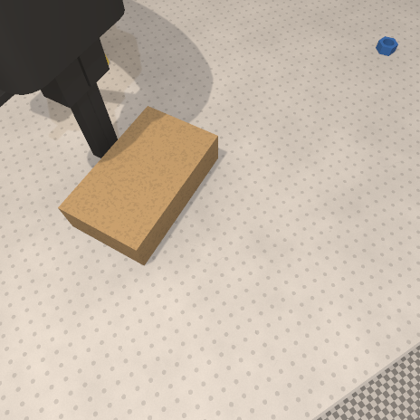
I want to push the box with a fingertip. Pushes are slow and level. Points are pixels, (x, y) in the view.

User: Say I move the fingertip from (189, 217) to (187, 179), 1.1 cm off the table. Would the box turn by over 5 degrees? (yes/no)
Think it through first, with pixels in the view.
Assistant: In the view, it goes mostly up.
The center of mass is at (146, 180).
The push's line passes right of the center of mass.
Pushing up, right of the center of mass, turns it counterclockwise.
Answer: yes
